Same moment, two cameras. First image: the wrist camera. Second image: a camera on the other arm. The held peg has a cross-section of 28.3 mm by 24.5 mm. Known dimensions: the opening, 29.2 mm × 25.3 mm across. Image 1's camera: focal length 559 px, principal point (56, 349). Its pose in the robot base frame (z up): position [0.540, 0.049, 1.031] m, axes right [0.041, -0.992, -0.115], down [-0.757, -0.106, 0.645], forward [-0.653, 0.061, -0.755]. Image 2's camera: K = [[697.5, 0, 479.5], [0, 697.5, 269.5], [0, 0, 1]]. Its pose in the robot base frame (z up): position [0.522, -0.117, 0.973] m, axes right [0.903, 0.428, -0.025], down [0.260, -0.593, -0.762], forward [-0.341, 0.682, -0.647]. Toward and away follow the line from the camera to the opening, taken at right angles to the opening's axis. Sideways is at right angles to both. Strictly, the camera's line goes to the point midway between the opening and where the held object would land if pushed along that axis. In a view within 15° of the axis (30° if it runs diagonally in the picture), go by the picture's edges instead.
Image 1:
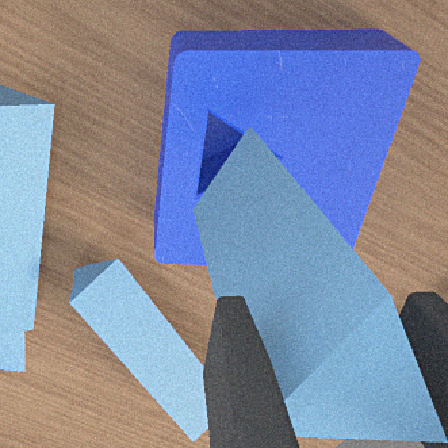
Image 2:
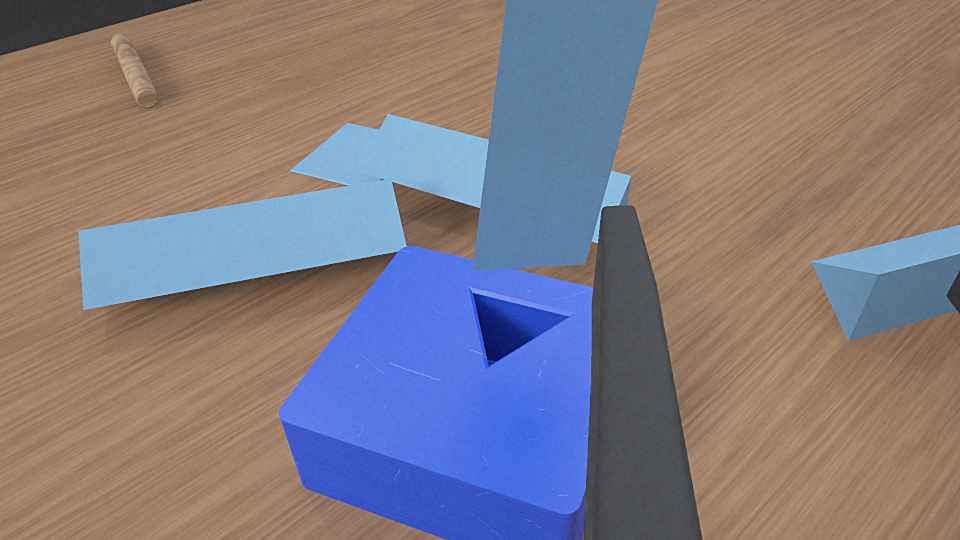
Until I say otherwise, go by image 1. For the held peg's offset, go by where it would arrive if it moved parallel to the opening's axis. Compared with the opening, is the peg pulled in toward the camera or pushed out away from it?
Pulled in

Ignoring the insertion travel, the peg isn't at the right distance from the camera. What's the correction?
Move it farther from the camera.

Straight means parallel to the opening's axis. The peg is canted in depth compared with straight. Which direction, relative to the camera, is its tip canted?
Away from the camera

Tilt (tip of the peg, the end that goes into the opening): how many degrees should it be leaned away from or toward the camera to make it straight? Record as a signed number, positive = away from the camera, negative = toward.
-7°

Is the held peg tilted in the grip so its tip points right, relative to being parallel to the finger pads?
yes

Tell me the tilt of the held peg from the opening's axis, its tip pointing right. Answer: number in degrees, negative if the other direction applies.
-3

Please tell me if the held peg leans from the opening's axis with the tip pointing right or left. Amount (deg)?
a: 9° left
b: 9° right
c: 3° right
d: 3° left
d

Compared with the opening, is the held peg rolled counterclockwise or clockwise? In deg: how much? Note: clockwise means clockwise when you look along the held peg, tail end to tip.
clockwise, 28°

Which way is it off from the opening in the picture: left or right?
Right

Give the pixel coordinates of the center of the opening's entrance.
(227, 157)

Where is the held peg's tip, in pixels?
(242, 182)

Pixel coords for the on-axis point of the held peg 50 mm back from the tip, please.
(278, 246)

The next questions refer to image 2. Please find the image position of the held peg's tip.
(521, 245)

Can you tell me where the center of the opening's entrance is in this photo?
(510, 321)

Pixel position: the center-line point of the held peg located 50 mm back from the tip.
(556, 58)

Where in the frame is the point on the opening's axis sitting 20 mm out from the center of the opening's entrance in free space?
(510, 266)

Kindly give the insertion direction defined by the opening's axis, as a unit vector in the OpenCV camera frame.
[0.02, 0.76, 0.65]

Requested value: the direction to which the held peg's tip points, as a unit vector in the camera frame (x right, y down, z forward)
[-0.10, 0.73, 0.68]

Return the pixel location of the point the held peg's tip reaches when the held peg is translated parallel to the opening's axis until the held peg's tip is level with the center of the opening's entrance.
(520, 325)

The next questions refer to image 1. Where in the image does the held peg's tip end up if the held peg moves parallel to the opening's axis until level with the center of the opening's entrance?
(231, 147)
